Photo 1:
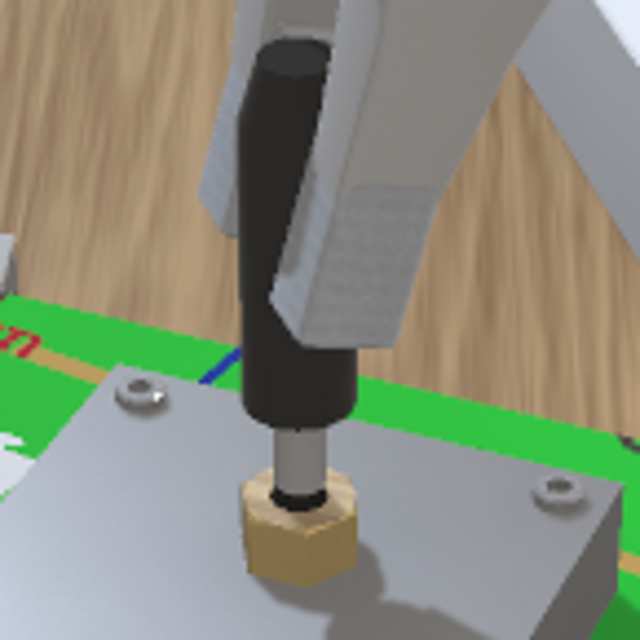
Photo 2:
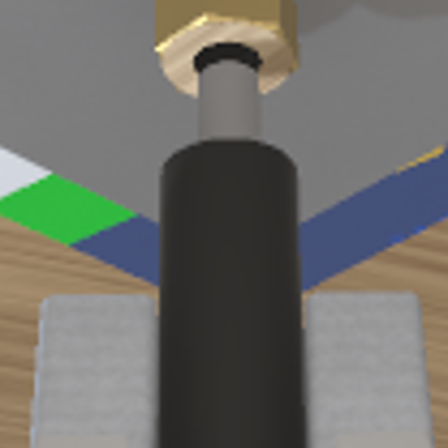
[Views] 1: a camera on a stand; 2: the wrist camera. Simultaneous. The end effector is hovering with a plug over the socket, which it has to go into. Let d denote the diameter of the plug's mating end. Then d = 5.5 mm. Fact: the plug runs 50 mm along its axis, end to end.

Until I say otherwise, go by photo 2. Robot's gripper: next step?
It's lined up and straight, so push it straight in.

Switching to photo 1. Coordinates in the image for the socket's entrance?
(299, 495)

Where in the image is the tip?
(300, 486)

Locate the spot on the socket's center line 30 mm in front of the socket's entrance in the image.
(298, 249)

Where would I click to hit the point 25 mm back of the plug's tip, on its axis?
(298, 282)

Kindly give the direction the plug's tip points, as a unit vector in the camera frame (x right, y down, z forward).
[0.00, 0.79, 0.61]

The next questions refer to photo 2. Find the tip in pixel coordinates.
(228, 73)

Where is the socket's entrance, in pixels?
(227, 62)

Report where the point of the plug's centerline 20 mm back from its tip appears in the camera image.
(230, 265)

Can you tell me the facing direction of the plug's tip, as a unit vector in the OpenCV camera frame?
[0.00, -0.89, 0.45]

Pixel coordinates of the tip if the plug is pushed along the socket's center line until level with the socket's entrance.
(228, 61)

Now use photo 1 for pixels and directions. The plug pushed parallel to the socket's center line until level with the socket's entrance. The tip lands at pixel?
(300, 496)

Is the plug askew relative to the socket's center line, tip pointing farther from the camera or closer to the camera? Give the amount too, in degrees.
0°
